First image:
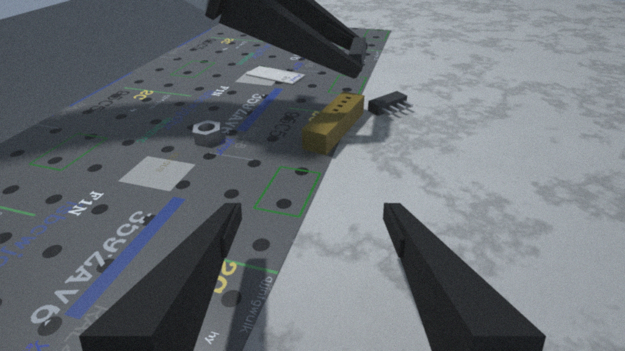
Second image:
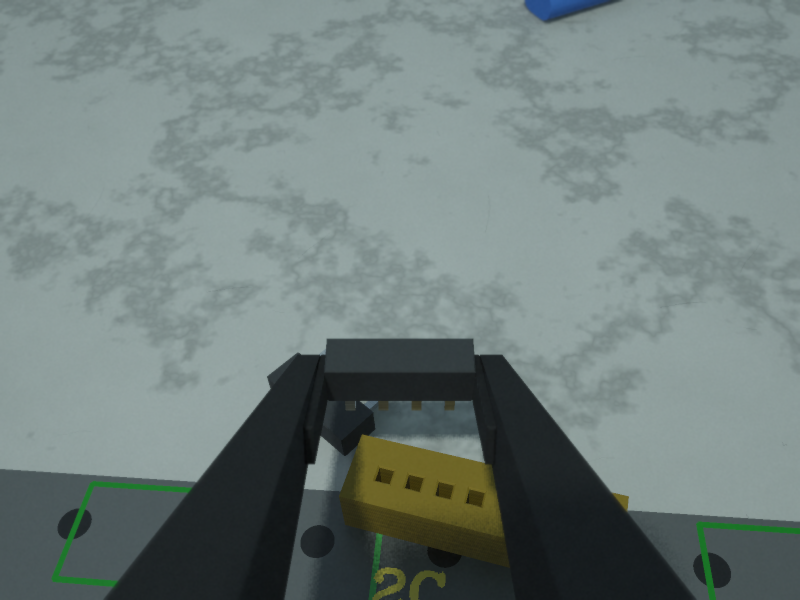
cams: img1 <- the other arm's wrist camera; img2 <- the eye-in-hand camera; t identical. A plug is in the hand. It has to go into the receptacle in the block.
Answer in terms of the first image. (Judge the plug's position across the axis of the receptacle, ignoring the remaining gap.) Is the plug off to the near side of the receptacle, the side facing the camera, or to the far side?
far
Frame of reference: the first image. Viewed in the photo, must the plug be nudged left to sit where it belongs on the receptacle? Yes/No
Yes
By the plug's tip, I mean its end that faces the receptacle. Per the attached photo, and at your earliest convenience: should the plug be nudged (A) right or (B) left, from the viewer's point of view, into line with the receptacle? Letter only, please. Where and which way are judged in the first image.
B
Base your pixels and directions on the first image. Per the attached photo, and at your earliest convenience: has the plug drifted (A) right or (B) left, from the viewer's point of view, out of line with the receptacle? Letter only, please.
A
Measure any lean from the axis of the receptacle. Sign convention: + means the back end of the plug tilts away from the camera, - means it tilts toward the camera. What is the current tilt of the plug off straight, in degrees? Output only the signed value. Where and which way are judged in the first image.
-2
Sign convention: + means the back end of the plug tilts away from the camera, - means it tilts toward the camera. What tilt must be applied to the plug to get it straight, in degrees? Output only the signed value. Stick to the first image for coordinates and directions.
+2
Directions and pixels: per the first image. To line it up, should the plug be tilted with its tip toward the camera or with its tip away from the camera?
Tilt it 2° with its tip toward the camera.
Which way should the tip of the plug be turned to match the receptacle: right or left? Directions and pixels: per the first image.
Left
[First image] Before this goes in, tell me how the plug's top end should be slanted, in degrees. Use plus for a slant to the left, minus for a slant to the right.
-4°
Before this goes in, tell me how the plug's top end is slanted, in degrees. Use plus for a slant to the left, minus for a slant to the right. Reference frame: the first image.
+4°
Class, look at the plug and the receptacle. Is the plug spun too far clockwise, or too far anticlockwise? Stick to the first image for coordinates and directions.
anticlockwise
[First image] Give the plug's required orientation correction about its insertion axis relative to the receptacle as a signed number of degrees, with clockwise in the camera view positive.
16°
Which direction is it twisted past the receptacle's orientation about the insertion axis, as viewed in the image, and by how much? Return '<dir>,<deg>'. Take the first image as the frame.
counterclockwise,16
